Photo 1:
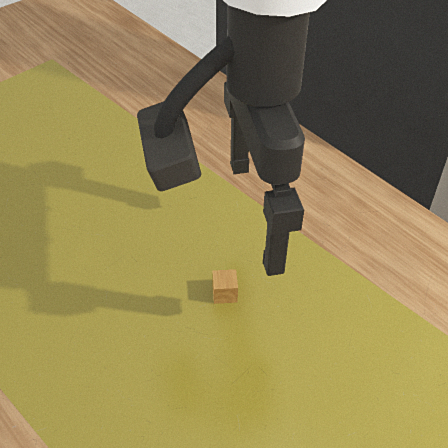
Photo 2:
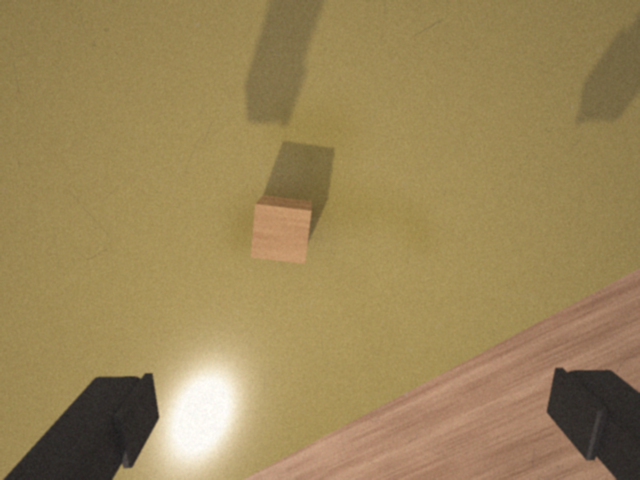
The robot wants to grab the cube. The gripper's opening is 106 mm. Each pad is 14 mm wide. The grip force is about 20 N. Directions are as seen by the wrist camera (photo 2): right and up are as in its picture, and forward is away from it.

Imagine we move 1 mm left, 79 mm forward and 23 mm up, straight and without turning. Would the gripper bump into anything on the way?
Yes

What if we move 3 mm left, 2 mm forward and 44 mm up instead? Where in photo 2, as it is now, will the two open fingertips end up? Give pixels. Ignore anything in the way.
(148, 232) and (533, 229)

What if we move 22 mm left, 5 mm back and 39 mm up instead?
(61, 250) and (474, 246)

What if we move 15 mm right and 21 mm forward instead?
(231, 367) and (554, 363)
